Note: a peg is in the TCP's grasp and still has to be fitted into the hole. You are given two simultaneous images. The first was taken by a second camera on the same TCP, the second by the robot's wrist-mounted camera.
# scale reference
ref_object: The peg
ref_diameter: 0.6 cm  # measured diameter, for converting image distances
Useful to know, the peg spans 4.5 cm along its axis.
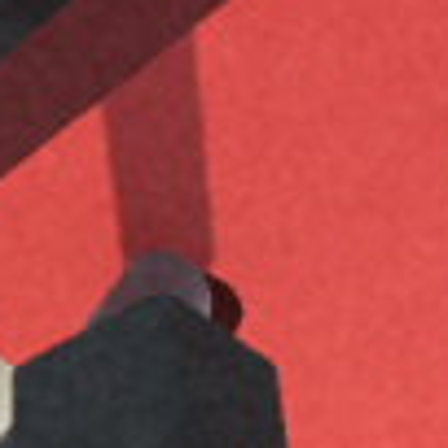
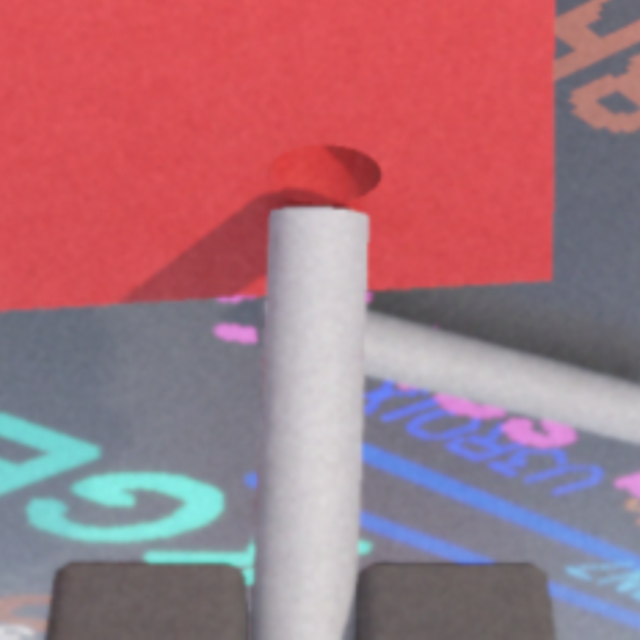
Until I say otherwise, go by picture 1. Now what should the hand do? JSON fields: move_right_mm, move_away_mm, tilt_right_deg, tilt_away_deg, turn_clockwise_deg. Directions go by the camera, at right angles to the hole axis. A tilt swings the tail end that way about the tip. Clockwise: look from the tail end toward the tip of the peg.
{"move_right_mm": 1.7, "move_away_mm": 2.1, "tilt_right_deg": 13, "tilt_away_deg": 17, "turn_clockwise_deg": 0}
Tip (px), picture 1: (165,293)
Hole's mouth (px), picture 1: (190,308)
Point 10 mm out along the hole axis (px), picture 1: (176,430)
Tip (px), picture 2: (319,215)
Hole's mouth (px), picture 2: (323,175)
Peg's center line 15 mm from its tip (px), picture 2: (308,476)
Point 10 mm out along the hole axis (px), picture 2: (325,332)
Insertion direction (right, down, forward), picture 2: [0.00, -0.79, 0.62]
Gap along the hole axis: 1 mm
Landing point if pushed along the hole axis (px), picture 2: (319,197)
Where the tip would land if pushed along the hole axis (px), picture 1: (167,280)
